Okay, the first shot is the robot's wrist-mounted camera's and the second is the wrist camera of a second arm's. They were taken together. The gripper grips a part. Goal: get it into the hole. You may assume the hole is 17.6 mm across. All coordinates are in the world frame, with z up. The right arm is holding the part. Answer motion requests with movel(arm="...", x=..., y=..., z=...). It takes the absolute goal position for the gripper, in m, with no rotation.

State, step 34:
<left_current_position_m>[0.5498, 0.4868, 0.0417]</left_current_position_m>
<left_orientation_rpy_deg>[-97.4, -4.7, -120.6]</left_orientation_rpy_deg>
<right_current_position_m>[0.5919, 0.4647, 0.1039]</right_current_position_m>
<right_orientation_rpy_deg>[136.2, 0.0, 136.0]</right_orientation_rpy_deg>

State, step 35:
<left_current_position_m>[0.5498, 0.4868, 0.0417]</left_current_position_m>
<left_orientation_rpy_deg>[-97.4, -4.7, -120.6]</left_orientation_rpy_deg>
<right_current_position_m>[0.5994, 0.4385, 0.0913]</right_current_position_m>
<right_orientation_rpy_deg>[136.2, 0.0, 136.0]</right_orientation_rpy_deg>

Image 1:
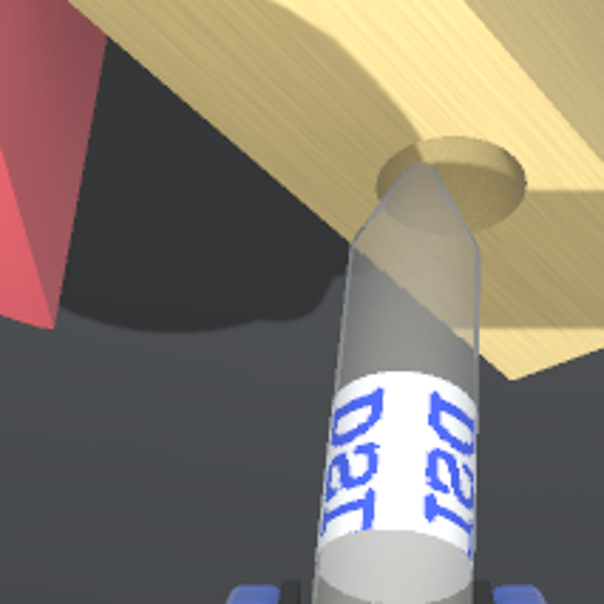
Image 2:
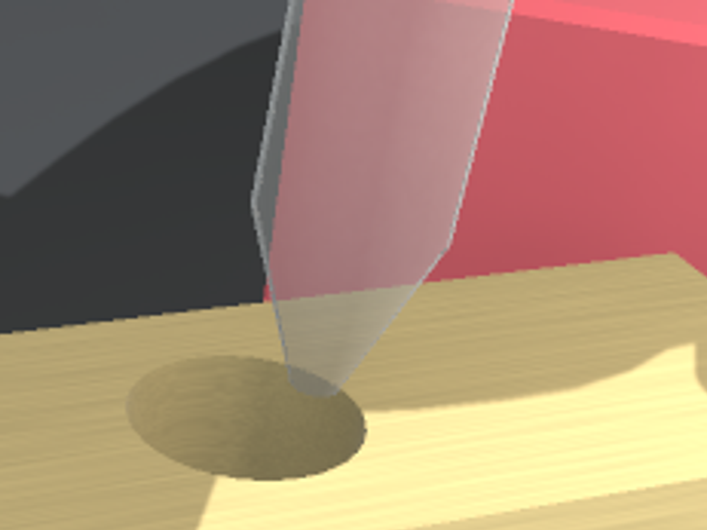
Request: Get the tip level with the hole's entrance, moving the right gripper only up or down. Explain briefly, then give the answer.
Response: Now at [0.5994, 0.4385, 0.0913]
Move by [0.0000, 0.0000, -0.0013]
x: 0.5994 + 0.0000 = 0.5994
y: 0.4385 + 0.0000 = 0.4385
z: 0.0913 - 0.0013 = 0.0900
So: movel(arm="right", x=0.5994, y=0.4385, z=0.0900)

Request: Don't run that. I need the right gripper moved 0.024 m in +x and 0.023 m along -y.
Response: movel(arm="right", x=0.6234, y=0.4155, z=0.0913)
